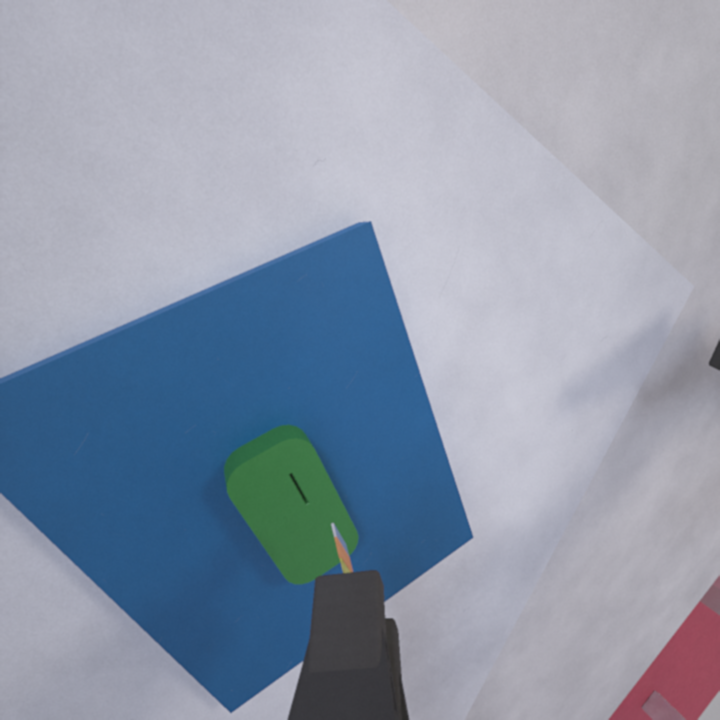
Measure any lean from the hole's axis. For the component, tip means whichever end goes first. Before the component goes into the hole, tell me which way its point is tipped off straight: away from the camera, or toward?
Toward

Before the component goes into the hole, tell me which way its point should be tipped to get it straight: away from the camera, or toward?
Away

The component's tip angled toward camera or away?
toward

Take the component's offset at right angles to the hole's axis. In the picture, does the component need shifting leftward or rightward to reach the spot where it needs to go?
It needs shifting leftward.

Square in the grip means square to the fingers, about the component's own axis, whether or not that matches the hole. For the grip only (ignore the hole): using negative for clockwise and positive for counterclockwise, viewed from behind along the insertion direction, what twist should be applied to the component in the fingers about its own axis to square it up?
-3°

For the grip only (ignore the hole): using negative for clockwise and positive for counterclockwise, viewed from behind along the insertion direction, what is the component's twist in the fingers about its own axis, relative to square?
3°

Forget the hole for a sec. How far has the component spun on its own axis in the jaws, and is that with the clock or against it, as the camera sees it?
3 degrees against the clock

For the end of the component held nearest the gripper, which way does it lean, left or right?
left

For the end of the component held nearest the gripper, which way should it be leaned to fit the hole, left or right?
right

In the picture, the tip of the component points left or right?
right
